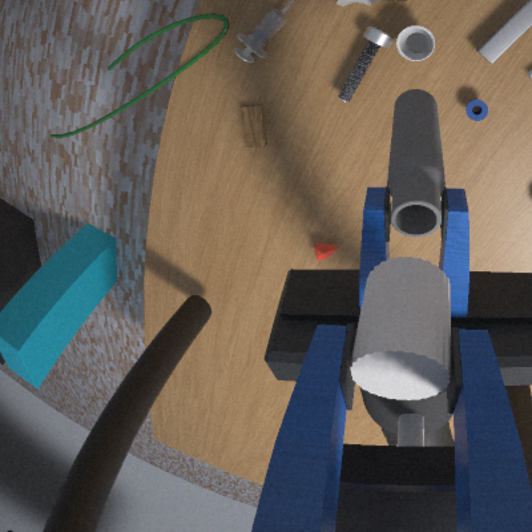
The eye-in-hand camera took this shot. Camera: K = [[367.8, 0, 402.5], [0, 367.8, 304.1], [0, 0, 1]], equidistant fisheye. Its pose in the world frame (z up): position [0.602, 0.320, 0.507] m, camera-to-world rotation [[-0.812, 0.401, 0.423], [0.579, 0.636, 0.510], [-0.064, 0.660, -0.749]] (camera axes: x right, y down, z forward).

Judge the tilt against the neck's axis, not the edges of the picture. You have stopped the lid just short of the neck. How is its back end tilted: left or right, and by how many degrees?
Left, 3.1°
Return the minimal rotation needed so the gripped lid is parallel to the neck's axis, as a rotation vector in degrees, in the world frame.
[-8, 2, 1]
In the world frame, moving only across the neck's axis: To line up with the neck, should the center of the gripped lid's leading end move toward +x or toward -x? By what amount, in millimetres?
-x, 0.8 mm
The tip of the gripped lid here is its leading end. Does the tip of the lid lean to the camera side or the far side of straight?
It leans to the far side, by 7.3°.
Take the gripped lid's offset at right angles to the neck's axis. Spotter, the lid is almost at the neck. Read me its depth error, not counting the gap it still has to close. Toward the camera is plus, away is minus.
+1.6 mm
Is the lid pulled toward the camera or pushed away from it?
pulled
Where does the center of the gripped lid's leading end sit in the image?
(408, 287)
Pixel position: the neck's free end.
(416, 220)
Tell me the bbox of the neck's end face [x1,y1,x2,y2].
[390, 201, 441, 237]
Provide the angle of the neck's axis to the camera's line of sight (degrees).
43.7 deg
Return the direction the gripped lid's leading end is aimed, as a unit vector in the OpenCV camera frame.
[0.08, -0.76, 0.65]
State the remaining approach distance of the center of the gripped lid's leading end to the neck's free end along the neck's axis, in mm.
28.4 mm
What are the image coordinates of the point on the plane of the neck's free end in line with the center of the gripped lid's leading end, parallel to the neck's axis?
(409, 216)
